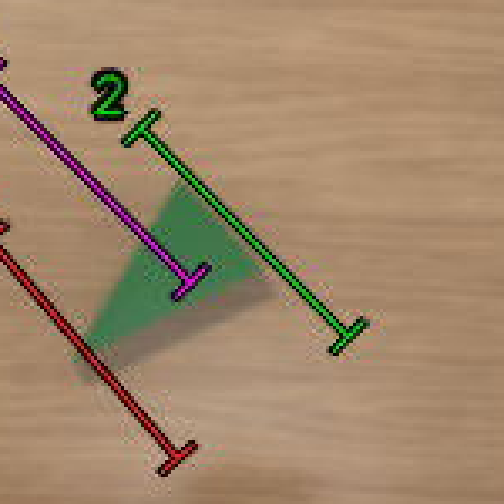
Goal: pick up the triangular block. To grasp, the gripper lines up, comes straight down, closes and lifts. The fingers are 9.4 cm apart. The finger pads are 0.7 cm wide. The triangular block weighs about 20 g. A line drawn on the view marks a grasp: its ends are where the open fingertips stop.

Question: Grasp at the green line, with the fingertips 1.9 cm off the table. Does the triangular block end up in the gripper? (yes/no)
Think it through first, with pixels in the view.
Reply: Open fingertips: (141, 128) and (348, 336)
Way in: clear.
Between the pads: nothing. They close 0.2 cm short of it.
Answer: no
